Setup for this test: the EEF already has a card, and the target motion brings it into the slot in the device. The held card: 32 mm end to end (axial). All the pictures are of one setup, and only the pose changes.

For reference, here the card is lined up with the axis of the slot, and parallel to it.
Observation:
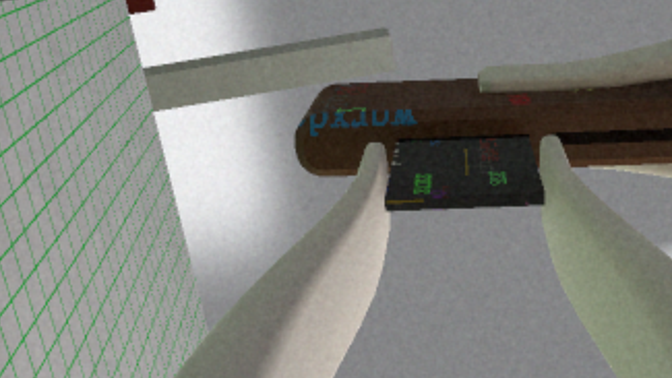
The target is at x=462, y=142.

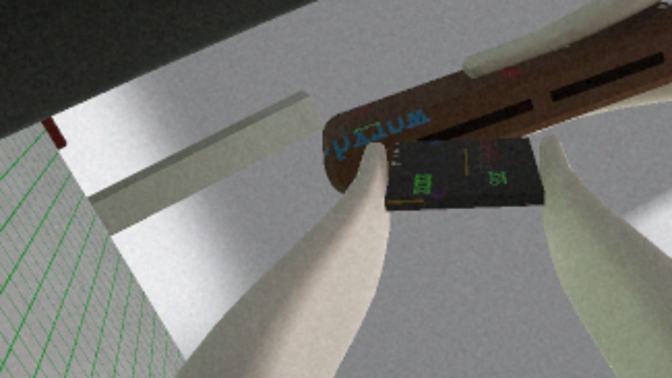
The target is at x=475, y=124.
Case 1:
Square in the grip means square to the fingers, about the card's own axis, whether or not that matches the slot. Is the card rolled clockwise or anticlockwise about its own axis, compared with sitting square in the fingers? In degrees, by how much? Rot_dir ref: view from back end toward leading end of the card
0.0°
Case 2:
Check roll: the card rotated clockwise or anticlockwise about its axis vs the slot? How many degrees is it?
16.0° clockwise
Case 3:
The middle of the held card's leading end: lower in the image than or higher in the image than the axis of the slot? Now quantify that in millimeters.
0.5 mm lower

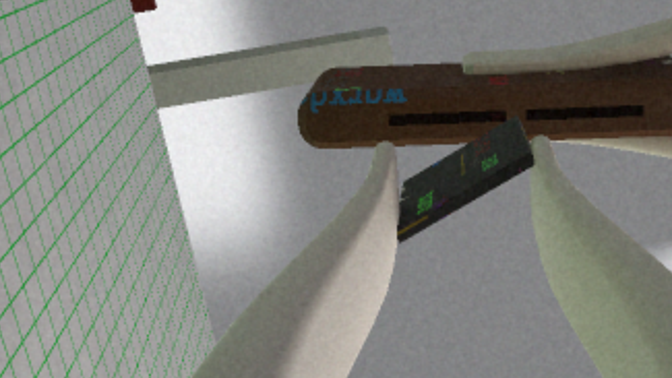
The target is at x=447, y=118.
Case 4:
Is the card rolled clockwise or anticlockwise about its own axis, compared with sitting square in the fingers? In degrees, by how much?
28.9° anticlockwise
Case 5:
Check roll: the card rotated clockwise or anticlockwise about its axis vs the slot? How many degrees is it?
28.9° anticlockwise
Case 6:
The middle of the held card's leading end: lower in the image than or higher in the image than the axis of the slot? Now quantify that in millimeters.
0.7 mm lower

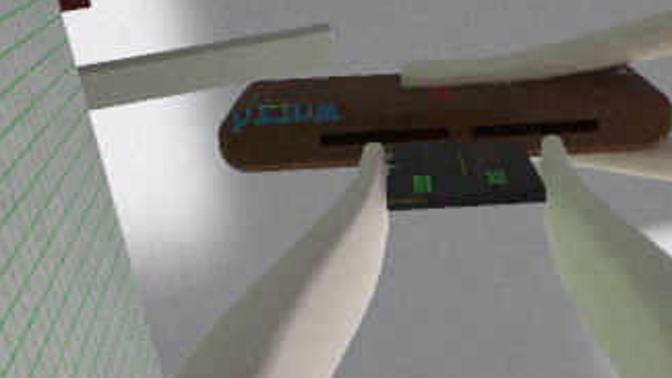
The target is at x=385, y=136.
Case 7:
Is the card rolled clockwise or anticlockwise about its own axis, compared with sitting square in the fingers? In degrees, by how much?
0.1° anticlockwise
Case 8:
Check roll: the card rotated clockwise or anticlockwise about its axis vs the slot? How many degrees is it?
0.0°
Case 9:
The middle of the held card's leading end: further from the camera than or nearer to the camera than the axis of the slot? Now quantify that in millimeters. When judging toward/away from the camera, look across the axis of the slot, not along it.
1.8 mm further

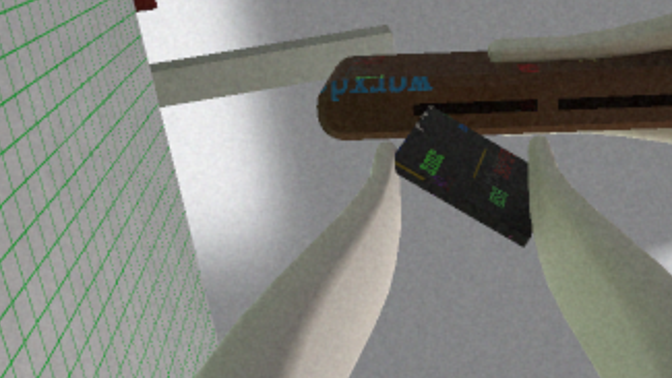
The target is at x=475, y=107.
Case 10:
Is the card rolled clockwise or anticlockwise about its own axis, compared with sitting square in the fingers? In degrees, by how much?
31.5° clockwise
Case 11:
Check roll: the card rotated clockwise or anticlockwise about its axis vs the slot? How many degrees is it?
31.5° clockwise
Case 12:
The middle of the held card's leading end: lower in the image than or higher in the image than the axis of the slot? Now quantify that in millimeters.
3.2 mm lower

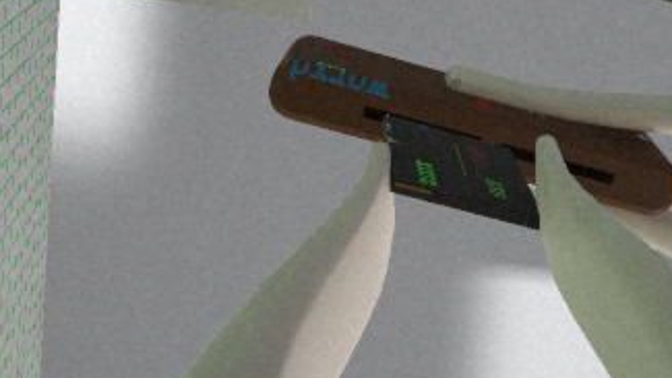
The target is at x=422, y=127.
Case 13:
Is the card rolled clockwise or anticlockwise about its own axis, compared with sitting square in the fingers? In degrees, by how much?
20.5° clockwise
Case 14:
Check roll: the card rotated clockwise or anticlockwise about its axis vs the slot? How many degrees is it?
1.5° clockwise
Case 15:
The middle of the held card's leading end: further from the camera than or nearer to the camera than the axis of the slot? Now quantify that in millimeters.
2.8 mm nearer

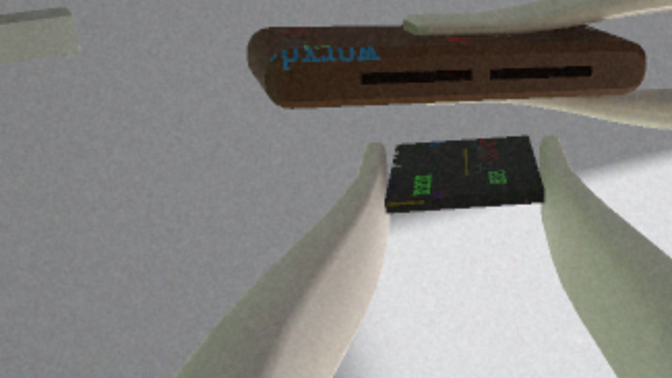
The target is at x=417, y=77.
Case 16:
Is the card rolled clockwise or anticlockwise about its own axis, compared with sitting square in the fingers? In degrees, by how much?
1.8° anticlockwise
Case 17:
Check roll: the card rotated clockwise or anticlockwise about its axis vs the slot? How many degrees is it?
6.2° anticlockwise
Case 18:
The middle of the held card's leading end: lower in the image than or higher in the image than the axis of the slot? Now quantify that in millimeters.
6.3 mm lower

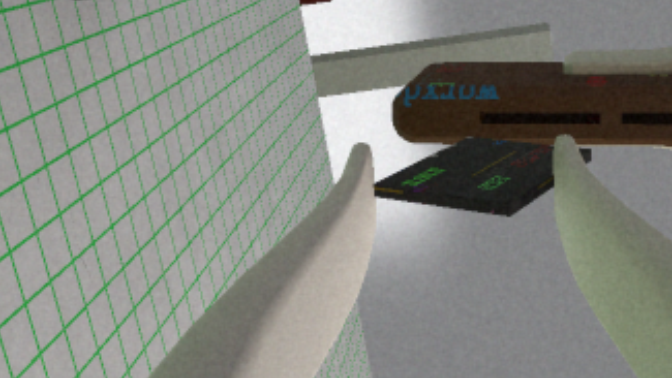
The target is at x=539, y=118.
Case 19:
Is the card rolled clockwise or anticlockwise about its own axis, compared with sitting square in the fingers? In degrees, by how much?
0.1° clockwise
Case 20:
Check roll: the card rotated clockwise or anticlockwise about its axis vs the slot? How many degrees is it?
0.0°
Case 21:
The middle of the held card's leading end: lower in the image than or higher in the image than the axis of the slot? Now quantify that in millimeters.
0.0 mm
